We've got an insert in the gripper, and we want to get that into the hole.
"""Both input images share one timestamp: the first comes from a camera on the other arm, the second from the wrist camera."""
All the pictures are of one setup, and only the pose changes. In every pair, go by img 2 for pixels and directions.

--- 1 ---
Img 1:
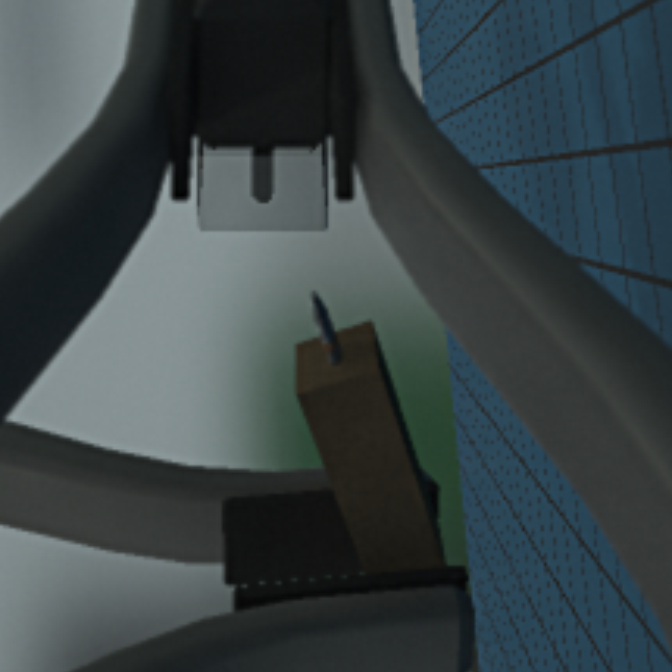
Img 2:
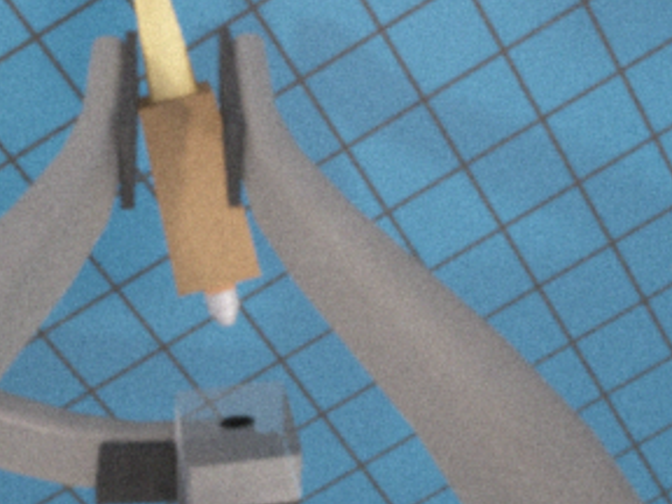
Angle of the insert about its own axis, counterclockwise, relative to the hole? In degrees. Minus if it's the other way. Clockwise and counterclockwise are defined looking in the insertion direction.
-1

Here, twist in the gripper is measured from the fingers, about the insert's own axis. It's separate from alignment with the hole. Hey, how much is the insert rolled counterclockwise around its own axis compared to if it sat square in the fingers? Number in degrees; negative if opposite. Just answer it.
4

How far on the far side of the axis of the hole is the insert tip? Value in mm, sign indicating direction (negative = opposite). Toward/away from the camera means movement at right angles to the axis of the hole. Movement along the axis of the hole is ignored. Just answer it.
5.2
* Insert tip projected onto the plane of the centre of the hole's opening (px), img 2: (227, 391)

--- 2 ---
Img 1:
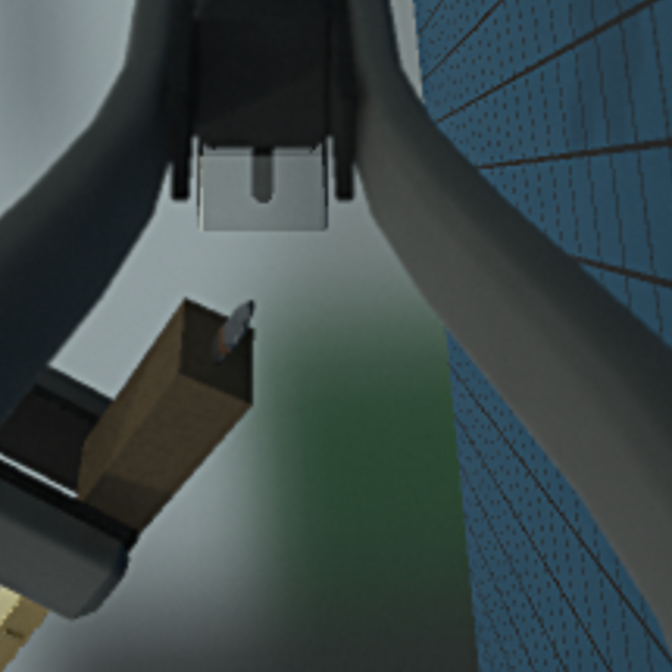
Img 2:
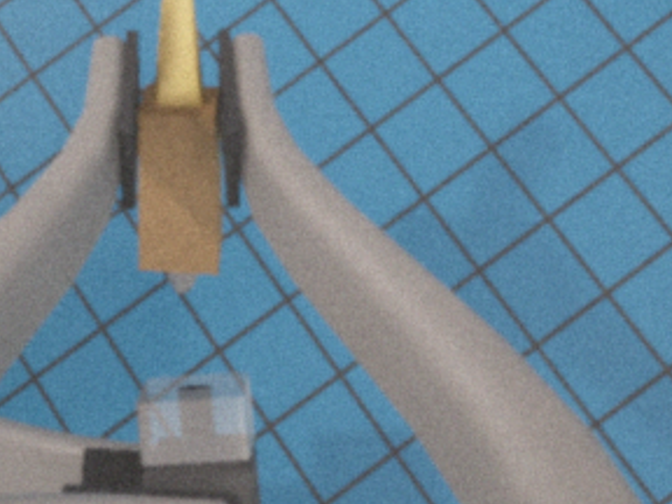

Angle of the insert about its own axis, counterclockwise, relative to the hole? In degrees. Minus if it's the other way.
-2

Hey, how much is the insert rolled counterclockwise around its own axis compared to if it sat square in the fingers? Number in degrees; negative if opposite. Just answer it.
-7

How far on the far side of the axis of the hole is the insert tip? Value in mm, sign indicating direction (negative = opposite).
-1.1
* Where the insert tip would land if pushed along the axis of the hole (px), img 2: (192, 389)

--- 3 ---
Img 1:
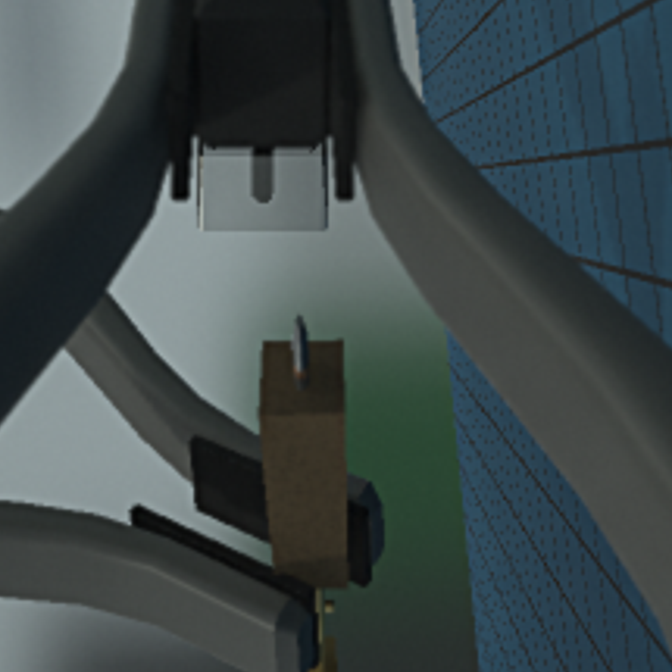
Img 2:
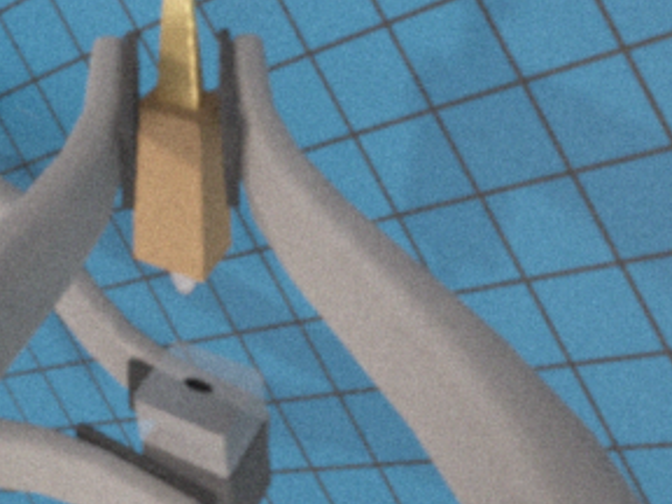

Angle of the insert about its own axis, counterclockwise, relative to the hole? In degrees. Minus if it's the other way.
2

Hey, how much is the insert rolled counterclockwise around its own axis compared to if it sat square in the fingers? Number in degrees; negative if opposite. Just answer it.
-29

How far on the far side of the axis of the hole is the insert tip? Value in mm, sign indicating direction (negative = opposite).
5.0
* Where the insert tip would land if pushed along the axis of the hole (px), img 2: (192, 360)

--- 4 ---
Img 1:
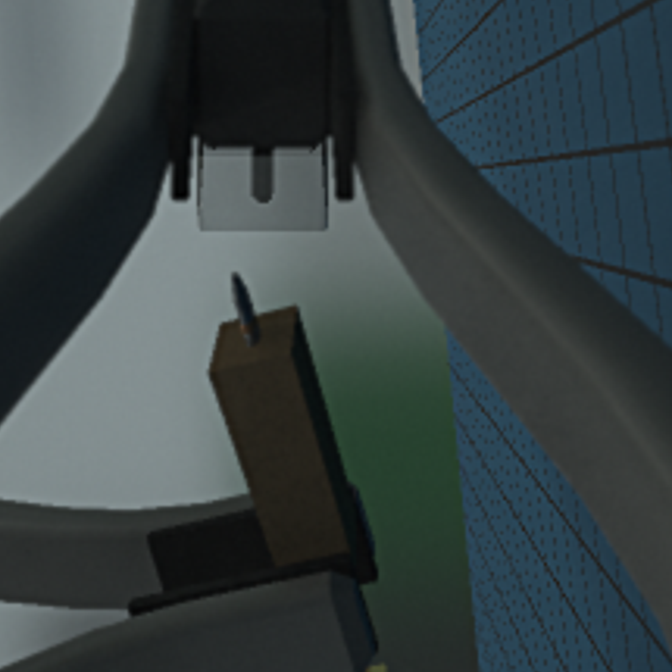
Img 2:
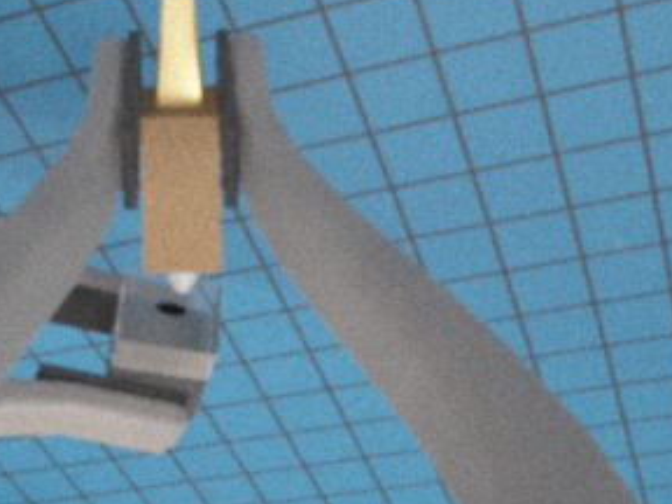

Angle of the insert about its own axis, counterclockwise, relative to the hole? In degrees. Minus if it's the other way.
3

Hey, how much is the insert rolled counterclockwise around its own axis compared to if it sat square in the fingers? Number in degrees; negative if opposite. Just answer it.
0

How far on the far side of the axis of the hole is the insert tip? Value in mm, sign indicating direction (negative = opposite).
-2.9
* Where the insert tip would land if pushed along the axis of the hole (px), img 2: (171, 327)

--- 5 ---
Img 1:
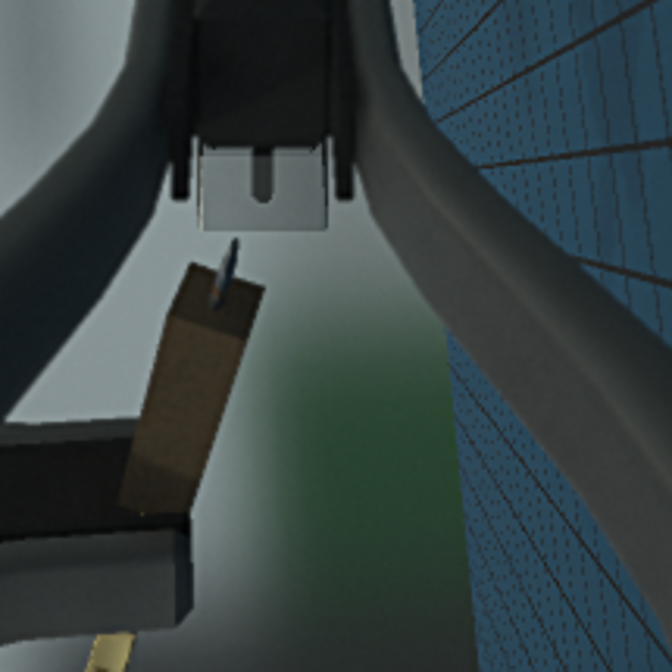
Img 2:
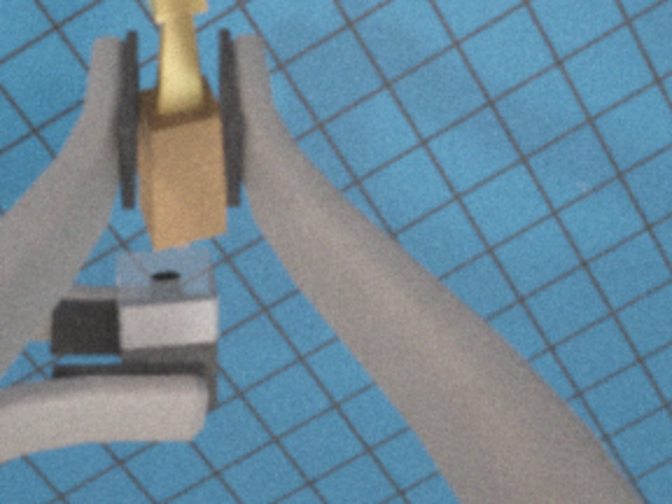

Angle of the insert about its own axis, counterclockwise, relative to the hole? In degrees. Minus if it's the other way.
11

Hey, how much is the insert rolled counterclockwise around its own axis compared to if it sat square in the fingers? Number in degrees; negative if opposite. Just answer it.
16

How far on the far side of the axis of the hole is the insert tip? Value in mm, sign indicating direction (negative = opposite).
-2.7
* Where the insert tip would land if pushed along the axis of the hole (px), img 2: (183, 287)

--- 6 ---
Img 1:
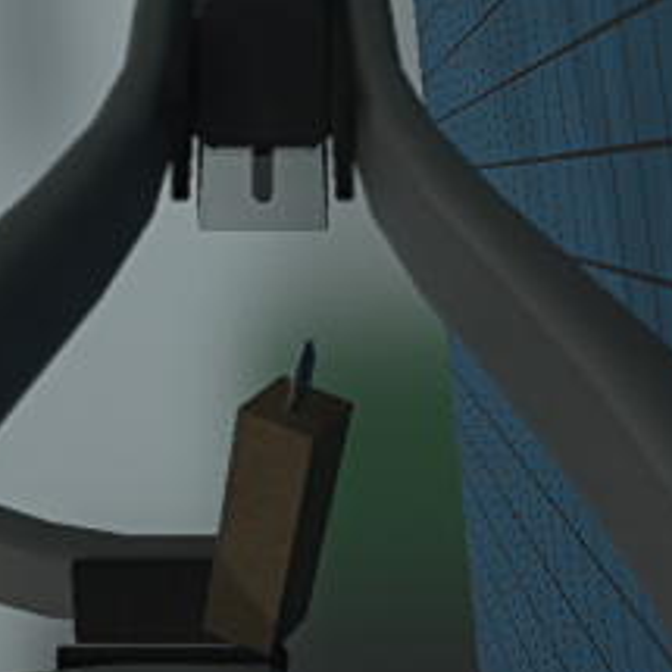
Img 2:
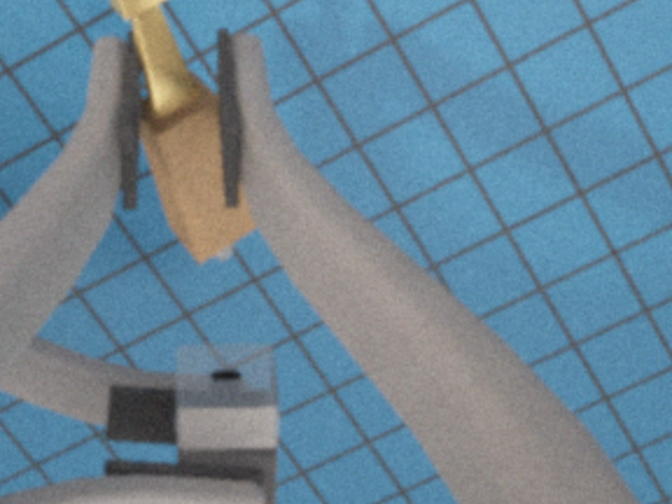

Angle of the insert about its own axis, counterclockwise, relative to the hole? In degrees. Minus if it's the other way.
28

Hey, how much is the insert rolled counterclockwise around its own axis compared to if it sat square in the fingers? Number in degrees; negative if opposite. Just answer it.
29

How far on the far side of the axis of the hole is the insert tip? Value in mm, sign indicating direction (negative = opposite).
5.0
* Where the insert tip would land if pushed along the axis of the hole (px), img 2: (226, 350)
